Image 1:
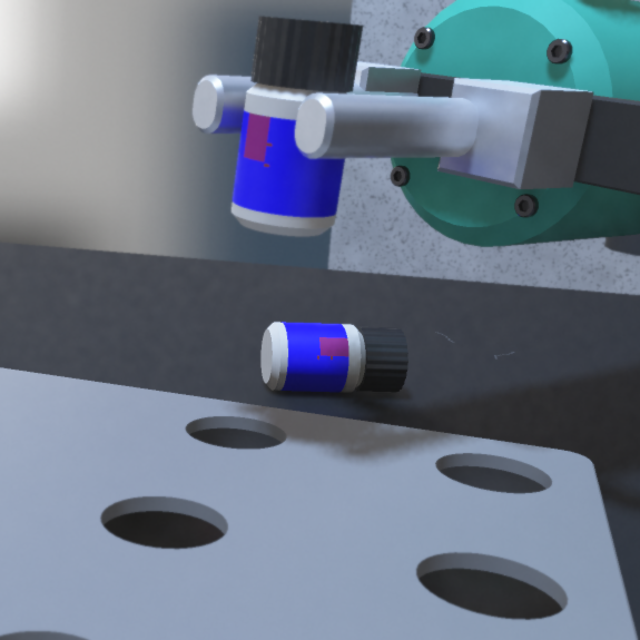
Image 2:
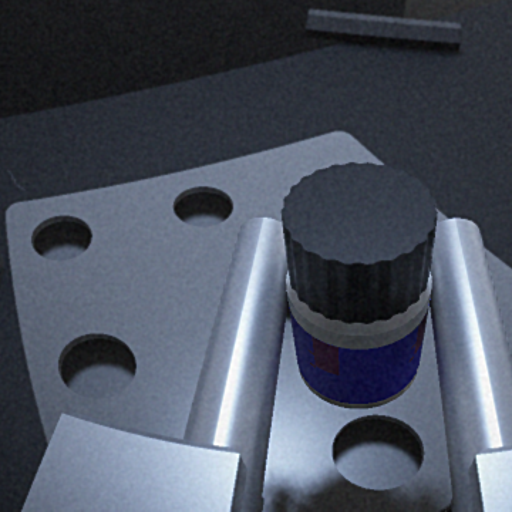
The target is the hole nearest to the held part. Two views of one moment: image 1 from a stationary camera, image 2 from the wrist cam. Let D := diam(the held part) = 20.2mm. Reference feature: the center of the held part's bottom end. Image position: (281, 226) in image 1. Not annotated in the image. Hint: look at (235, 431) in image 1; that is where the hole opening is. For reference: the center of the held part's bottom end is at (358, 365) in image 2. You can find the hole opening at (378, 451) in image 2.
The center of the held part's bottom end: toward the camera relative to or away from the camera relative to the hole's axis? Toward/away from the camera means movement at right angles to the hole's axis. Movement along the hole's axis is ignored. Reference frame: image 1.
toward

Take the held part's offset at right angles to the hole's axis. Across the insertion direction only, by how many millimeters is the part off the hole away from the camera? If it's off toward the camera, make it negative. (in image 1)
-6.6 mm

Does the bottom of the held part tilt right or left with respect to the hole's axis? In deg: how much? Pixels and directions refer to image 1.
3 degrees left

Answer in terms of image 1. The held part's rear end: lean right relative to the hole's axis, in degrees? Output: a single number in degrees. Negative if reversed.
3

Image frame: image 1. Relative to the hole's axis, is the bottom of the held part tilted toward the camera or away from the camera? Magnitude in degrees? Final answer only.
4 degrees away
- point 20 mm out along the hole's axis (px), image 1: (242, 341)
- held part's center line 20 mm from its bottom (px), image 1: (295, 124)
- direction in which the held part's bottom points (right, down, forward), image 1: [-0.08, 0.95, 0.30]
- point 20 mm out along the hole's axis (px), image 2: (390, 421)
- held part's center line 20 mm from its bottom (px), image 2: (358, 300)
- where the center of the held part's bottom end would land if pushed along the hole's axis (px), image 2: (339, 449)
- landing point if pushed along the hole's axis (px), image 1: (263, 444)

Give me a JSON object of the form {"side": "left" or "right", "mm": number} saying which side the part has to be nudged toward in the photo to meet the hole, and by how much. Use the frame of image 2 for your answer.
{"side": "right", "mm": 8.6}
